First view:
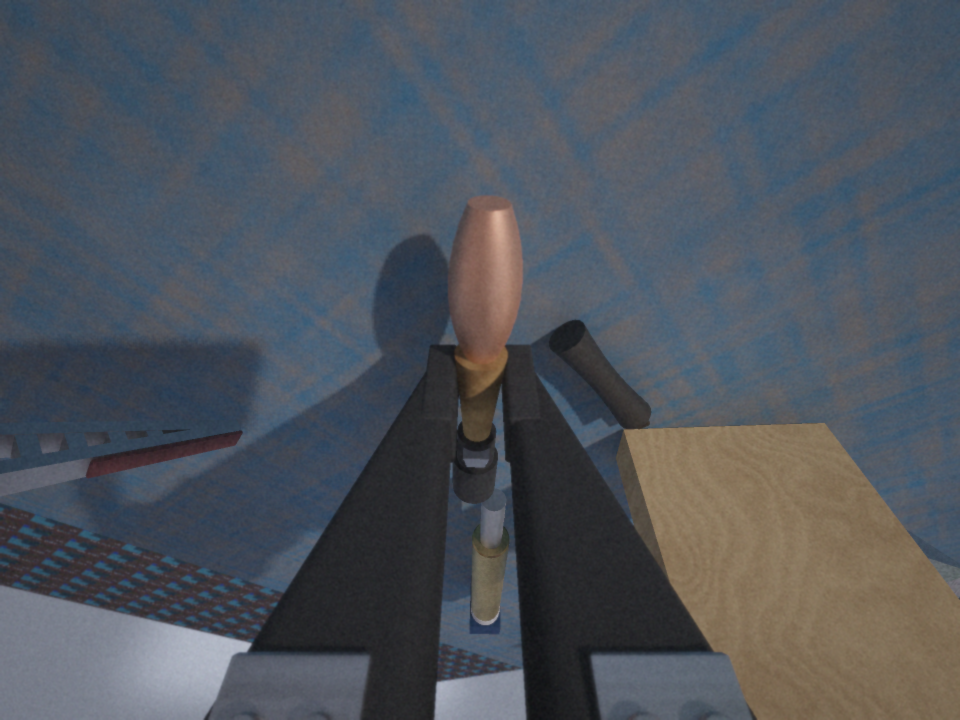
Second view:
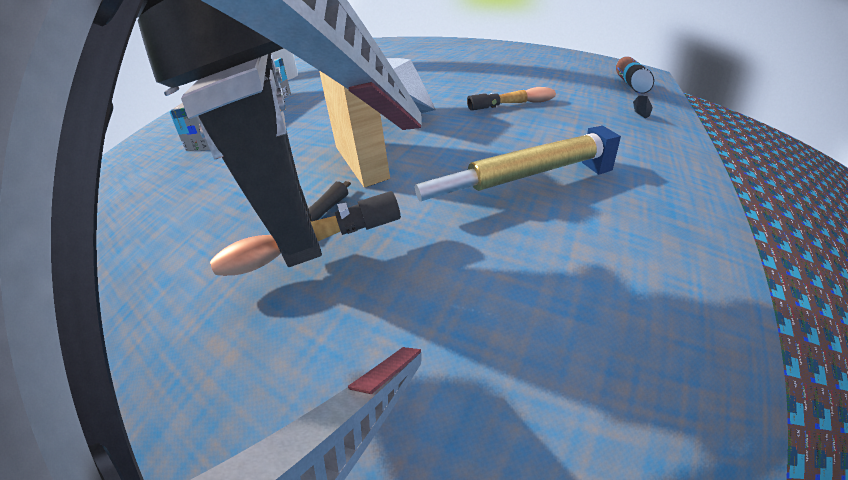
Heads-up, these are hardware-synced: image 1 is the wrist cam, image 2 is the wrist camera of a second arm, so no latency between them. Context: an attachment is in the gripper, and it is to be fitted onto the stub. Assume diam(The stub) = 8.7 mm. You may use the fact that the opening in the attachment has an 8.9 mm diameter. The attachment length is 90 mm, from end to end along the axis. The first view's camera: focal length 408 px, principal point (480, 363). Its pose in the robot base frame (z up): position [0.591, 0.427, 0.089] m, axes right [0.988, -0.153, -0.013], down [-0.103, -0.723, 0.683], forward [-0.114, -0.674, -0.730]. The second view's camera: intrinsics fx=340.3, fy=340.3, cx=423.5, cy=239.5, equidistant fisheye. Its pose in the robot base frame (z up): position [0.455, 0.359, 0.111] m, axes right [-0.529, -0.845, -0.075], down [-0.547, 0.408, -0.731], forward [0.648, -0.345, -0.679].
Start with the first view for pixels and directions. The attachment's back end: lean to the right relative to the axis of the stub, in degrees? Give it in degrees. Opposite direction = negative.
1.3

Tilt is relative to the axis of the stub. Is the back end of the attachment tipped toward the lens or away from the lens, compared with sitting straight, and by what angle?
Away from the lens, 1.8°

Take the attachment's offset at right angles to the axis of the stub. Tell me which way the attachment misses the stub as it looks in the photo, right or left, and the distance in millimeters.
Left, 7.0 millimeters

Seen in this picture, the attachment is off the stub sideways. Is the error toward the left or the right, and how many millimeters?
Toward the left, 7.0 mm

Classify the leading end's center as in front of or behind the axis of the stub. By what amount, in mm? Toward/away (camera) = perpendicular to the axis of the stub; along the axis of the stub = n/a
2.6 mm in front

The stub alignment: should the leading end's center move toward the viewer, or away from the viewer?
away
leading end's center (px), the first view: (473, 485)
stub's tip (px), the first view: (493, 499)
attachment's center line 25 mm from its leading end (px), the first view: (476, 436)
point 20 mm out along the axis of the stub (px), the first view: (496, 467)
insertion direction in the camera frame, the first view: [-0.02, 0.73, 0.68]
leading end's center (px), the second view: (395, 204)
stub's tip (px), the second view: (418, 193)
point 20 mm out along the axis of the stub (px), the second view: (378, 204)
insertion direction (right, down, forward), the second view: [0.92, -0.31, 0.23]
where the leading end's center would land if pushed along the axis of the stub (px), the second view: (423, 196)
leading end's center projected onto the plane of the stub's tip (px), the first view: (473, 505)
